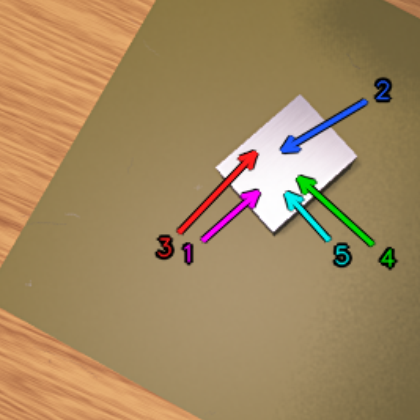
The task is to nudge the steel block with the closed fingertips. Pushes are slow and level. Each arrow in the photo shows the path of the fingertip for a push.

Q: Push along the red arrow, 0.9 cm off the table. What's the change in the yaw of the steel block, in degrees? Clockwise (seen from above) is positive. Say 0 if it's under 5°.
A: 40
